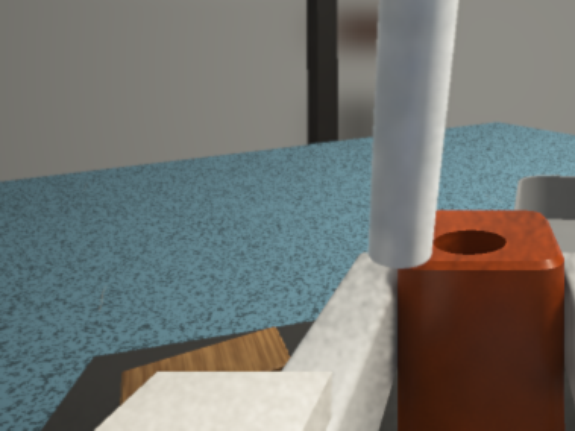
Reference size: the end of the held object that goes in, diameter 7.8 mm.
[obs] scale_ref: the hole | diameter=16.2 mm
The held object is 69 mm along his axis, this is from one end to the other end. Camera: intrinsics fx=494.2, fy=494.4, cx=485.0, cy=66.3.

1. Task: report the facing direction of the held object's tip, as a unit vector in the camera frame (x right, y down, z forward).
[-0.09, 0.99, 0.12]

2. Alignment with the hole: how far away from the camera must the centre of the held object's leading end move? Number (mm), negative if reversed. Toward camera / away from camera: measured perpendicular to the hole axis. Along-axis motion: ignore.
60.3

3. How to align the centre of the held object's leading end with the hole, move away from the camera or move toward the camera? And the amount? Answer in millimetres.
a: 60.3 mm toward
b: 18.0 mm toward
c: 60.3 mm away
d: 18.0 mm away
c

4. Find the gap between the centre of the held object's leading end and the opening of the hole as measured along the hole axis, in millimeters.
19.2 mm

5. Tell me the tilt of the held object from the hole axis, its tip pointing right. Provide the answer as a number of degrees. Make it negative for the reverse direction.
-5

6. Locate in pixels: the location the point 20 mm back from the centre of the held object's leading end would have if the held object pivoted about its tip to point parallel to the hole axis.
(400, 51)

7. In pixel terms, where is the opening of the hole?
(469, 241)

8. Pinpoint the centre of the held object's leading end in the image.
(400, 251)

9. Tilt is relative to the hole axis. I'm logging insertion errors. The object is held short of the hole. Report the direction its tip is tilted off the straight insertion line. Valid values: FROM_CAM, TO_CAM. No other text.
FROM_CAM

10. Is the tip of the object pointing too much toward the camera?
No

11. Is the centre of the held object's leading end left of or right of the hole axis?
Left

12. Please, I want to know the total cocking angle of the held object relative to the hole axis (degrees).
9°
